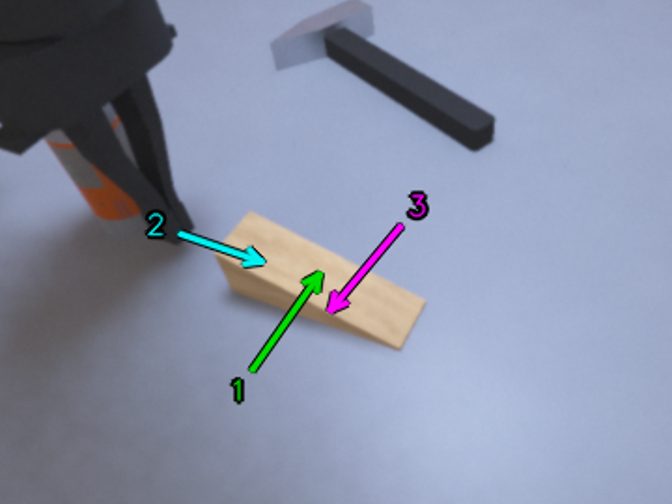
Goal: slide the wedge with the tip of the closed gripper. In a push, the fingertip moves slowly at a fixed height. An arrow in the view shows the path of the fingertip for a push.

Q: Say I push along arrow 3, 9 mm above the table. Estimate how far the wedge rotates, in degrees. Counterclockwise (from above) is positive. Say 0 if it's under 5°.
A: -39

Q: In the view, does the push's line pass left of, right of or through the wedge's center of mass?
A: Right of it
